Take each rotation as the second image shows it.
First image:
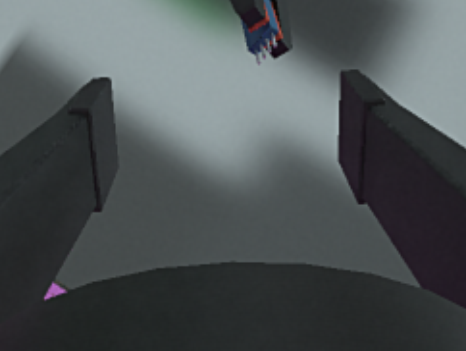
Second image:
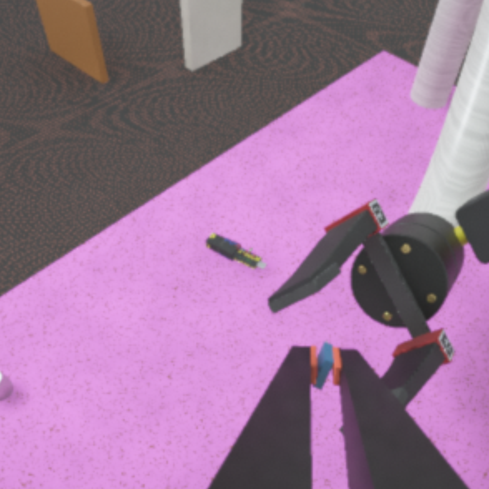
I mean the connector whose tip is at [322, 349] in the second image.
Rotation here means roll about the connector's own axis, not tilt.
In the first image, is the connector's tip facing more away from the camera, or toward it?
toward
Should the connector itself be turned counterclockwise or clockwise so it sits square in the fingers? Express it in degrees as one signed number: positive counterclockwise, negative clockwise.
19
